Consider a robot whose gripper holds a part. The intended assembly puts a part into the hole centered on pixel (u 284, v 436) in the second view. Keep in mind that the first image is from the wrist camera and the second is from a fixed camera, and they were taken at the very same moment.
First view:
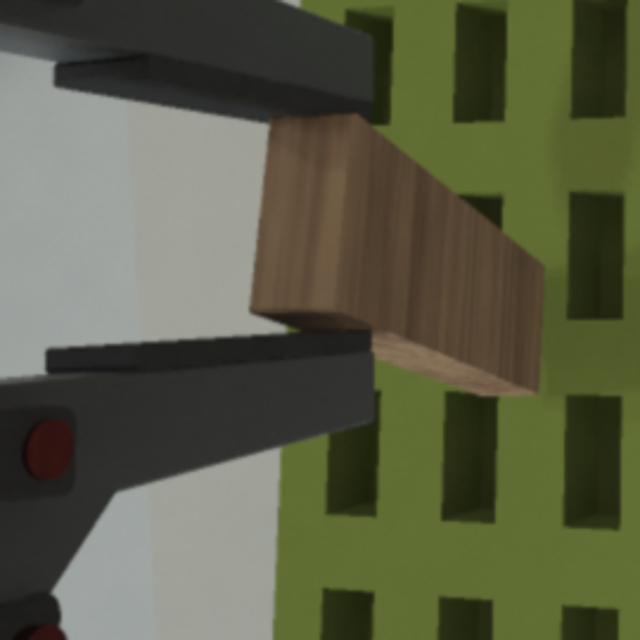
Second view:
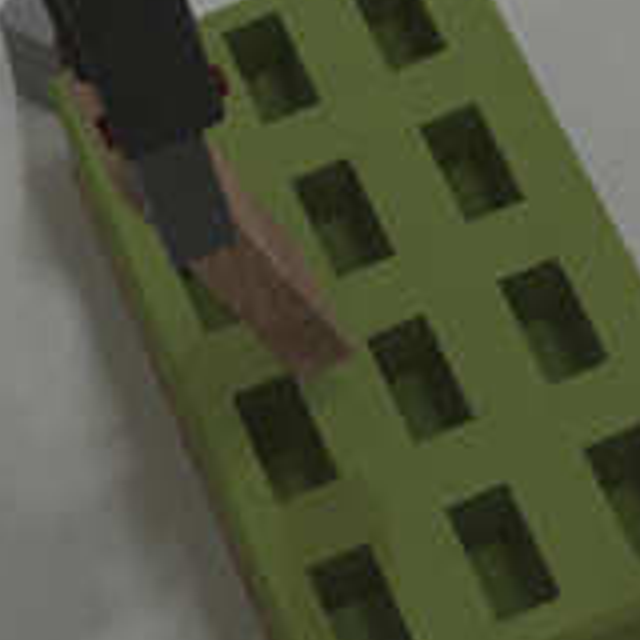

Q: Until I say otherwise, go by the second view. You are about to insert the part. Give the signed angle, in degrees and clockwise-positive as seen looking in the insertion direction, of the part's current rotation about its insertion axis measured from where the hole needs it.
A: -2°

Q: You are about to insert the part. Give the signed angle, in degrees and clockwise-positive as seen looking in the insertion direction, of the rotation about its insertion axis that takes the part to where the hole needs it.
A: +2°

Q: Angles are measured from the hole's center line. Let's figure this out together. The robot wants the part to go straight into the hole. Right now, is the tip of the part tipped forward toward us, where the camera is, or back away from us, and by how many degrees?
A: Back away from us, 12 degrees.

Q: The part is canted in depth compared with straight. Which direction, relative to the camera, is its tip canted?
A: Away from the camera

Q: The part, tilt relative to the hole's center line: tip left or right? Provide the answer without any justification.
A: Right

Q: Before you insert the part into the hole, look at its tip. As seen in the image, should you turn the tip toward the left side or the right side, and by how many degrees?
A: The left side, 10 degrees

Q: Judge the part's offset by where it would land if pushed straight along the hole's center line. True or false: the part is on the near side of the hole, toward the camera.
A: False

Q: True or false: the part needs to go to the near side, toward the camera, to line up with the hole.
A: True

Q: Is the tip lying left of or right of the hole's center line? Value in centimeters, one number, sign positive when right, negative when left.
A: 0.89

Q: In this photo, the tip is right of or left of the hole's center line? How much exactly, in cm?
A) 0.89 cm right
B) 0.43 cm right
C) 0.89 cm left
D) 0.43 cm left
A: A

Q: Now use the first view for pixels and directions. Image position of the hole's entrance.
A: [595, 255]

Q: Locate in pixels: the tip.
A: [514, 330]

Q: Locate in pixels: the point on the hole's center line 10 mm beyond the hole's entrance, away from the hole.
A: [571, 254]

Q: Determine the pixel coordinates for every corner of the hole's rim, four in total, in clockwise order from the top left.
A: [569, 191], [625, 190], [623, 320], [566, 319]

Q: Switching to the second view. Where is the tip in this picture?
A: [301, 314]

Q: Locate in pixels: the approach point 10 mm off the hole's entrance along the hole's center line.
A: [272, 402]

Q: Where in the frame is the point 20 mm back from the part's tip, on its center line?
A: [262, 273]

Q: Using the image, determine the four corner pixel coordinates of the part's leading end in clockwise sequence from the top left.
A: [247, 275], [298, 245], [356, 353], [304, 385]

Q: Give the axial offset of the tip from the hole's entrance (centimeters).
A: 1.09

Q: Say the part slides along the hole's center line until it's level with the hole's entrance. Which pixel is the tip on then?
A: [314, 352]

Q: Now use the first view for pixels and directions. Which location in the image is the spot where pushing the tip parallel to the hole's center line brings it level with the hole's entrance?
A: [542, 327]
